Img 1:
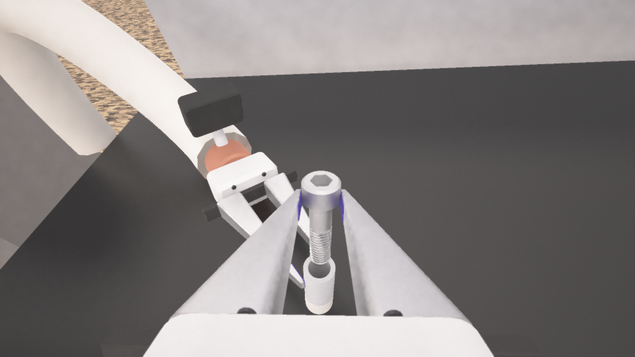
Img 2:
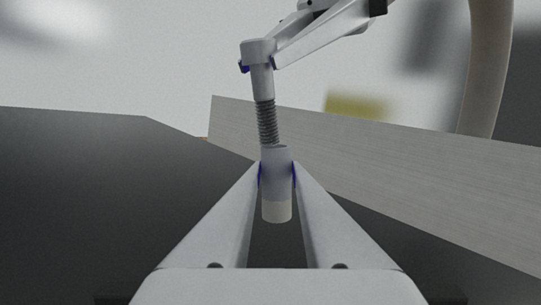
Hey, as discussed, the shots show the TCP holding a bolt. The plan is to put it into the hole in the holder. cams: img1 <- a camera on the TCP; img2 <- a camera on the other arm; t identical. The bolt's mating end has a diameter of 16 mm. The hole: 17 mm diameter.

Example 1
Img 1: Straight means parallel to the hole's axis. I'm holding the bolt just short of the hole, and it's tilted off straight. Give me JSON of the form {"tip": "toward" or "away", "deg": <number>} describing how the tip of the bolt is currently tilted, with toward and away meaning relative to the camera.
{"tip": "toward", "deg": 9}
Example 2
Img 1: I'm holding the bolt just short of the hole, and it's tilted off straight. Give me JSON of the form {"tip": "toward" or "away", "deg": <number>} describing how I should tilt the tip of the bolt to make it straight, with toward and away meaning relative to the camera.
{"tip": "away", "deg": 9}
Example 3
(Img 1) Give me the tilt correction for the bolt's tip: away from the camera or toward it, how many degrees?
Away from the camera, 9°
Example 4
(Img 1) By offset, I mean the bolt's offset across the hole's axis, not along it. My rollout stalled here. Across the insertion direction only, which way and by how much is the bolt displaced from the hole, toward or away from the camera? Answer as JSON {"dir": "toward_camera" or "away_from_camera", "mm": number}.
{"dir": "away_from_camera", "mm": 7.7}
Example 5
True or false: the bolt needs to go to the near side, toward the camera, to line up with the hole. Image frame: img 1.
True
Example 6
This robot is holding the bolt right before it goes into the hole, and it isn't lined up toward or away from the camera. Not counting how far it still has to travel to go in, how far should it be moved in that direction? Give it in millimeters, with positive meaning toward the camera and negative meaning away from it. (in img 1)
+7.7 mm
